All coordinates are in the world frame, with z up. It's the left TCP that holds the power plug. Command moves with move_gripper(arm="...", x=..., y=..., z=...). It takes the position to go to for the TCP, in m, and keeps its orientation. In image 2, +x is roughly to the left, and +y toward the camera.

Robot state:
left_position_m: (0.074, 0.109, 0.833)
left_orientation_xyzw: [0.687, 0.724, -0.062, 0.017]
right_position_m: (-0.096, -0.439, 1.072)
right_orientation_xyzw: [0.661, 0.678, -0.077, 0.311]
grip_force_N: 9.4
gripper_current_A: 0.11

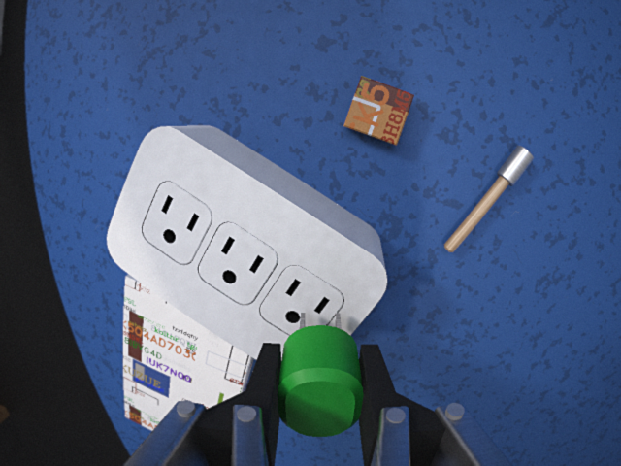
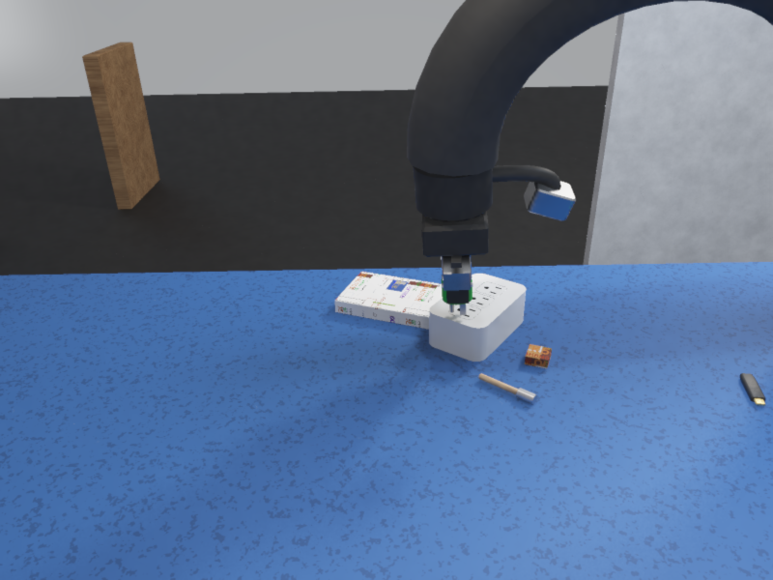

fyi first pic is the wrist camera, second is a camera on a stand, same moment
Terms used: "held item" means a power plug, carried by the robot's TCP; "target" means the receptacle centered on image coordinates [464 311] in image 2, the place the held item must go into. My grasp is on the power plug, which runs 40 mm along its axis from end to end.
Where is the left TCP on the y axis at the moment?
0.109 m
